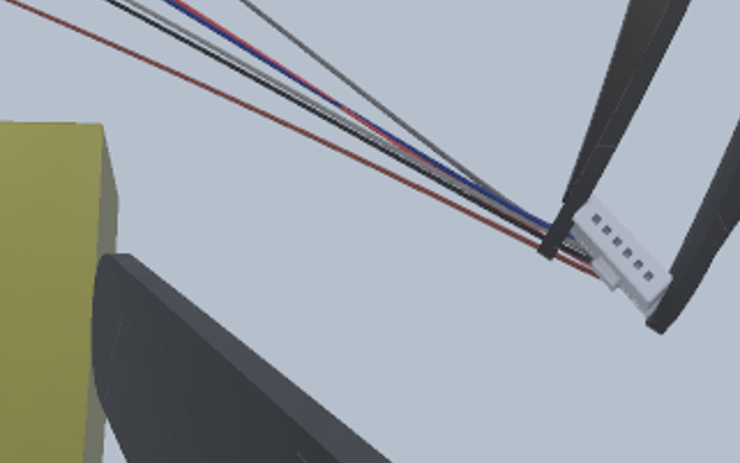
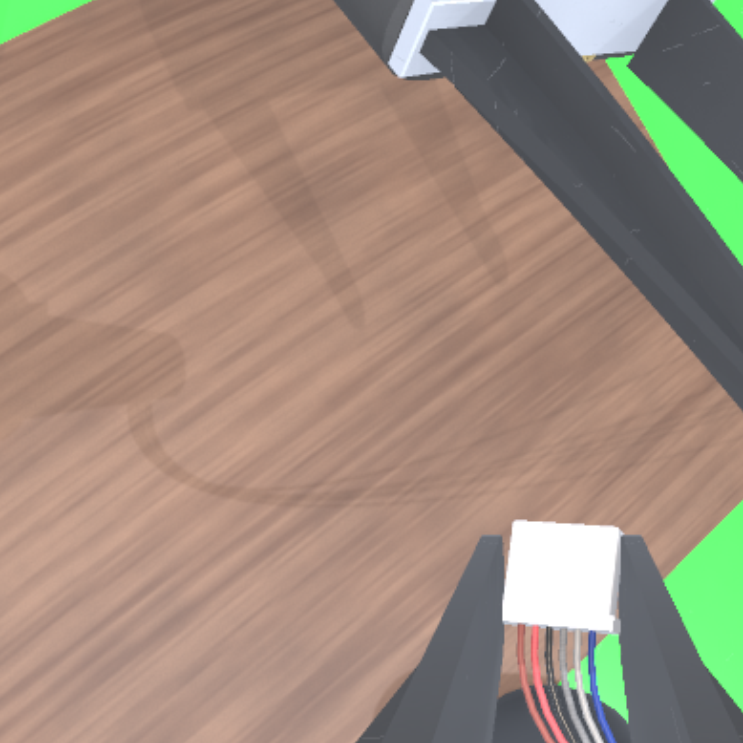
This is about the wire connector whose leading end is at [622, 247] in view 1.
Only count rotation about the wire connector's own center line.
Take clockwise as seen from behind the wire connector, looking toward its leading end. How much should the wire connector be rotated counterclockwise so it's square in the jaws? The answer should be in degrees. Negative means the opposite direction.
-15

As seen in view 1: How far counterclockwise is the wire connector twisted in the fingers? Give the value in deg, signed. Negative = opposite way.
-15

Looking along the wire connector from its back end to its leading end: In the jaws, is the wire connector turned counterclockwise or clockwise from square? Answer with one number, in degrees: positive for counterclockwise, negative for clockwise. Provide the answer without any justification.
15

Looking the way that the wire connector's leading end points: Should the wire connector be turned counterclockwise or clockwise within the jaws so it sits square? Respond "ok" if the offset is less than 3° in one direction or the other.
Clockwise
